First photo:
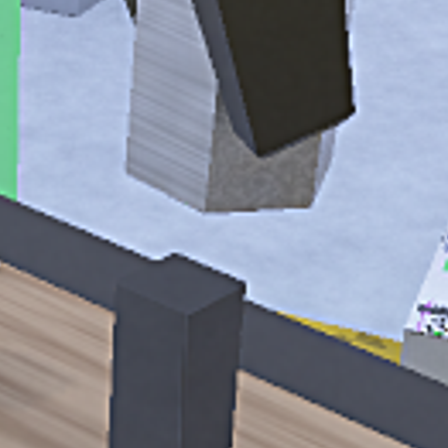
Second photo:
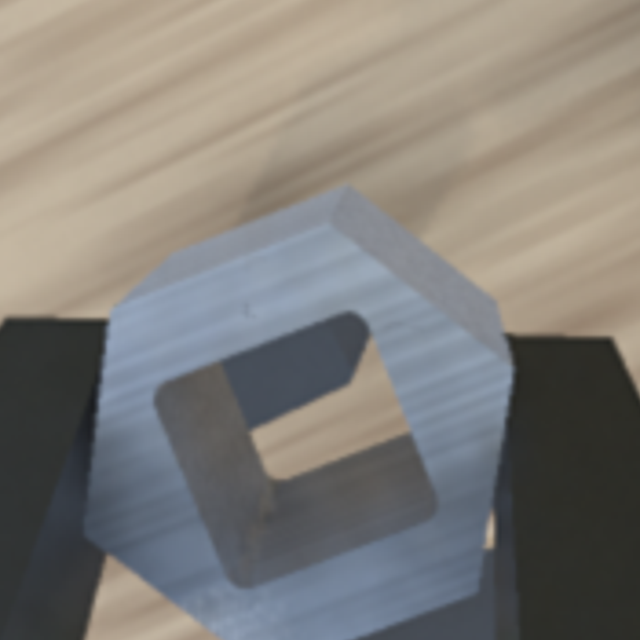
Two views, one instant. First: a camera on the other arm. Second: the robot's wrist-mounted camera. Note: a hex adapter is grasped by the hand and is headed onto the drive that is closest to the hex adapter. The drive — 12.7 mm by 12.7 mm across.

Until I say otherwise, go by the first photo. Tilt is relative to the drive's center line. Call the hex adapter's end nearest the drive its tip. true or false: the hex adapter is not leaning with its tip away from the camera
false
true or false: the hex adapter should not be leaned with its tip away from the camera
true
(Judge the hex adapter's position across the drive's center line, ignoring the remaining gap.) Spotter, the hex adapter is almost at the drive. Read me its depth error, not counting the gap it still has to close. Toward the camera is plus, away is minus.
+5.9 mm
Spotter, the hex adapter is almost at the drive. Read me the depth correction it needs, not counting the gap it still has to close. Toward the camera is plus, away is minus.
-5.9 mm
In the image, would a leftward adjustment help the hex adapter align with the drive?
Yes
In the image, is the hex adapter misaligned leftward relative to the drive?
No
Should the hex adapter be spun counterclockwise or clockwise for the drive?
Counterclockwise
